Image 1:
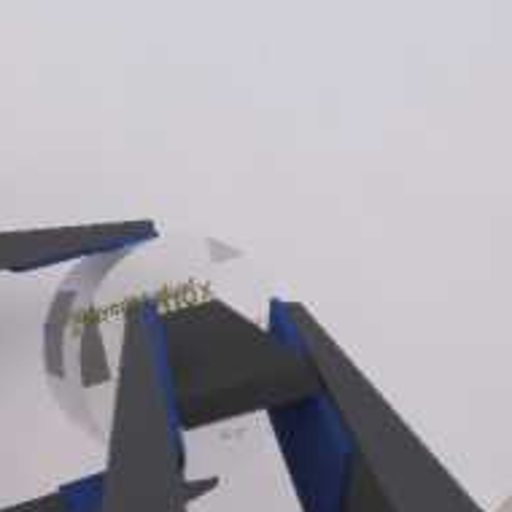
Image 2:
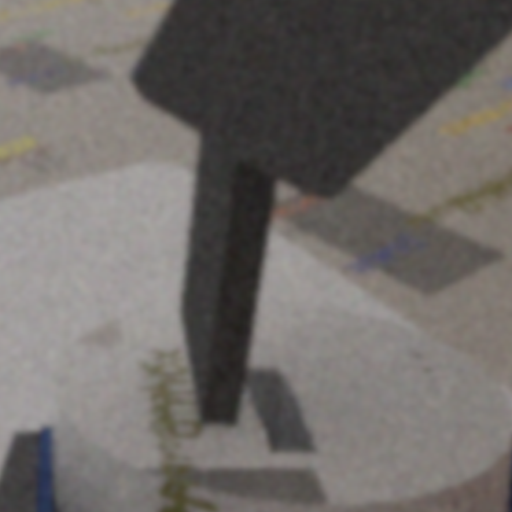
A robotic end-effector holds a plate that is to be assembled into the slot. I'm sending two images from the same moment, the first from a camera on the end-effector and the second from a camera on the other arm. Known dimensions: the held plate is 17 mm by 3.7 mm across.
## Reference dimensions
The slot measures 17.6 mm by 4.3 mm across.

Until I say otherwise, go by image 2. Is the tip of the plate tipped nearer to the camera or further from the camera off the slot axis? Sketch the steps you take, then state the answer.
If it were straight, the plate would be seen about 65° from end-on
It's seen about 49° from end-on
Its back end leans 65 - 49 = 16° nearer to the camera, so its tip points further from the camera
Answer: Further
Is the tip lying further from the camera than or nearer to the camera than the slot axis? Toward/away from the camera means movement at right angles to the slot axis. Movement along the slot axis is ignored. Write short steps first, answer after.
Image 2: tip at (206, 366), slot at (276, 405)
Image 1: tip at (177, 319), slot at (165, 356)
Let g be the gap along the axis, d the offset away from image 2's camera, and s the offset to the right in image 2
s ≈ -7.1 mm
In image 2 it looks 3.2 mm out along the axis: 0.9 g + 0.44 d + 0.02 s = 3.2
In image 1 it looks 0.9 mm out along the axis: 0.41 g + 0.87 d + 0.27 s = 0.9
Solving: g = 2.8 mm, d = 1.9 mm
Answer: Further
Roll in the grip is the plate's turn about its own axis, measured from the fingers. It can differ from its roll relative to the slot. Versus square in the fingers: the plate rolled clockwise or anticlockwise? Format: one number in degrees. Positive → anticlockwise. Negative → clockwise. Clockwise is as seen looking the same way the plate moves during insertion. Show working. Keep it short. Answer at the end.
Across its tip, its midline runs from (188, 366) to (224, 366)
Square in the fingers, that would run from (188, 362) to (224, 369)
So it's rolled about 14° anticlockwise
Answer: 14
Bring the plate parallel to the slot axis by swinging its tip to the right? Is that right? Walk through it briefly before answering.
Tip at (206, 366)
20 mm back along its center line: (229, 200)
If it were straight, that would be at (212, 174)
The difference has a component of 19.1 px to the right
At about 10.75 px/mm, that's 19.1 / 10.75 = 1.8 mm
Its back end leans asin(1.8 / 20) = 5° that way, so its tip points to the left
Answer: Yes
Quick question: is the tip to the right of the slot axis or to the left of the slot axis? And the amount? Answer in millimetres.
Left, 7.1 mm
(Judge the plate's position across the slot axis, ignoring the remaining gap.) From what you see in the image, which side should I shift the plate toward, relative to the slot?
The right
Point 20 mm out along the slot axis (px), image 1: (213, 368)
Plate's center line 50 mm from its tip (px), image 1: (235, 382)
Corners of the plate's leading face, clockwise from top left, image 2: (178, 312), (212, 313), (238, 428), (199, 427)
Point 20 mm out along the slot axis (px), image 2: (286, 210)
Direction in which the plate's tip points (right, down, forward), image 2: [-0.04, 0.86, 0.50]
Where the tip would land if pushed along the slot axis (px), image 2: (205, 390)
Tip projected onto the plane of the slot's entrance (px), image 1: (171, 318)
